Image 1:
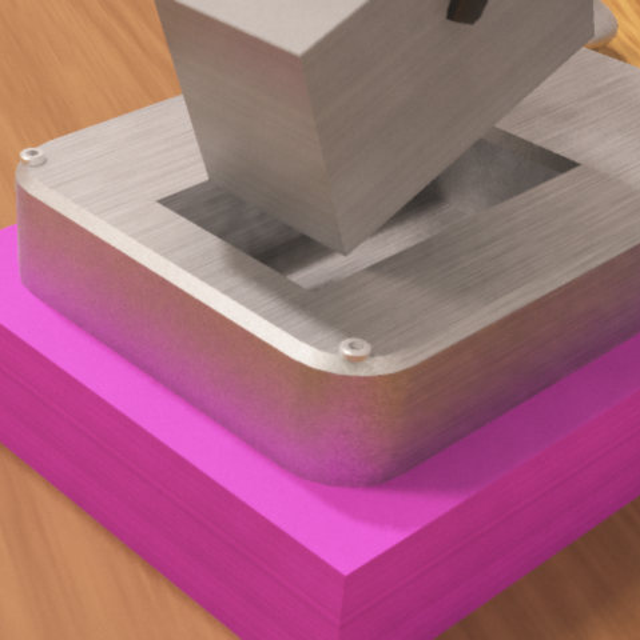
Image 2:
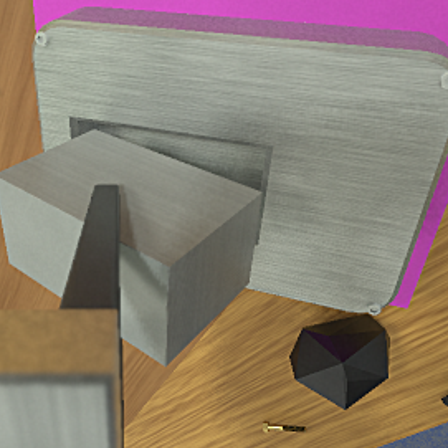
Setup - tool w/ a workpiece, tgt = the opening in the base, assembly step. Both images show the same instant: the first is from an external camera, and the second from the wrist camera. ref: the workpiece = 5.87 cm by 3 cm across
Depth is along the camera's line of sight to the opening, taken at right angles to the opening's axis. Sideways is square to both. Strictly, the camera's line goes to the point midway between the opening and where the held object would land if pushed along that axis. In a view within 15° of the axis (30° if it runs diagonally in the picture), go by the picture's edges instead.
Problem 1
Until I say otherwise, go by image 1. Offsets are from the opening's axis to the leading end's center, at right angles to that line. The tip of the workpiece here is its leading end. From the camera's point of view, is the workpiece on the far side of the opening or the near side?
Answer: The far side
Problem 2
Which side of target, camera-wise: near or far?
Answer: Far.
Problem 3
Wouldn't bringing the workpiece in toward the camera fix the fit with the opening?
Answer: Yes
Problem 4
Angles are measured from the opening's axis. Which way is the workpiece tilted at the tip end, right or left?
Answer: Right
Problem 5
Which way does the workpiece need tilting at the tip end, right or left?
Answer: Left
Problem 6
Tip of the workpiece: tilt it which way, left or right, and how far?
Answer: 13° to the left
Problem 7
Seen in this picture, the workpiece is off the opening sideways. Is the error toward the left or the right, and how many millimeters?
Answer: Toward the right, 3.2 mm
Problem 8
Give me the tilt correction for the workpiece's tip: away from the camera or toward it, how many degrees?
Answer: Toward the camera, 16°
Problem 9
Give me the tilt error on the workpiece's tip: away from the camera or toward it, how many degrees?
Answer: Away from the camera, 16°
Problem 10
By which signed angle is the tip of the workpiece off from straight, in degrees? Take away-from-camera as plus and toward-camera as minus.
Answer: +16°
